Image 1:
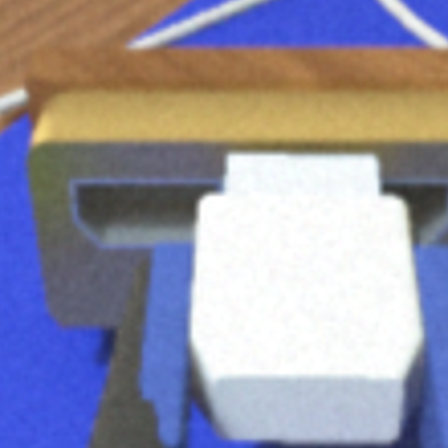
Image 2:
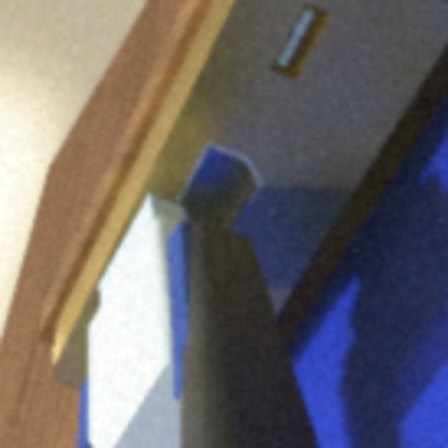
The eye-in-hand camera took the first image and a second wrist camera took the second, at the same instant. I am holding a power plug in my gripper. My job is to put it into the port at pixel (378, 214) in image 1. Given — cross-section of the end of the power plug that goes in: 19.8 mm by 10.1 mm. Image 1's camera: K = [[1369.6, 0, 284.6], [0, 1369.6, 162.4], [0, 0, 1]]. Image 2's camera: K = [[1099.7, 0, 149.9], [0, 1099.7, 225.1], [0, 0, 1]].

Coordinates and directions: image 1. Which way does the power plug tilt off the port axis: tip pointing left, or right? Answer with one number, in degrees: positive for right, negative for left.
-3

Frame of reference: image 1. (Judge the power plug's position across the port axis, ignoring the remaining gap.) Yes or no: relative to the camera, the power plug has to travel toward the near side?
No

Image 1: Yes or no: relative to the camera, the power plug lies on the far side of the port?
No

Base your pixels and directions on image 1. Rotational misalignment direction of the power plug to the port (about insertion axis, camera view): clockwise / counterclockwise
clockwise

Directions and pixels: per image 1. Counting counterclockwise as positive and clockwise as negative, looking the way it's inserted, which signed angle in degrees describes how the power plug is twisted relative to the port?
-3°

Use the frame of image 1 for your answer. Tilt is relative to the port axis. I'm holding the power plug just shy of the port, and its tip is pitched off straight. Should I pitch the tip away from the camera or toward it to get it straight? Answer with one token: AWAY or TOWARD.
AWAY

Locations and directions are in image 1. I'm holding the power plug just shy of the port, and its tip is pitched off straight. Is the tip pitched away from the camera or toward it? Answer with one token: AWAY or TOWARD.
TOWARD

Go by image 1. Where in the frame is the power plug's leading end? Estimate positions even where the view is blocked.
[300, 185]

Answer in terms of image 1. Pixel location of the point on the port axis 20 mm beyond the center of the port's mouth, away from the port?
[381, 303]

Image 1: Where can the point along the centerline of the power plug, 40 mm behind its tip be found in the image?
[307, 391]

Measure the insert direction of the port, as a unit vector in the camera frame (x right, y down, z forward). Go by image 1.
[0.04, -0.53, 0.84]

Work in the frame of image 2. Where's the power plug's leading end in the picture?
[151, 249]

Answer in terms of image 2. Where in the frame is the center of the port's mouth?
[212, 204]

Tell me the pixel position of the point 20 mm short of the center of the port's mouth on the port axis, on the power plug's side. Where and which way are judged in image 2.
[218, 277]

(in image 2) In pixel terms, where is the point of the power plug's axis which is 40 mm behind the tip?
[165, 410]

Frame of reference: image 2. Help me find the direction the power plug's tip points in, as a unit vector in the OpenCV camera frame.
[-0.05, -0.55, 0.83]

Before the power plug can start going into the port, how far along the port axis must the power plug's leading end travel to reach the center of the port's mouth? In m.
0.0028 m

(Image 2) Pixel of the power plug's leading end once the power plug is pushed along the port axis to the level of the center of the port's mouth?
[151, 239]

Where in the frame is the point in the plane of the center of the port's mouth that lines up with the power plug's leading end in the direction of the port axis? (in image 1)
[300, 174]

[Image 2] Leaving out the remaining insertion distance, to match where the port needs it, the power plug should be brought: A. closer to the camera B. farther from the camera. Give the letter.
A
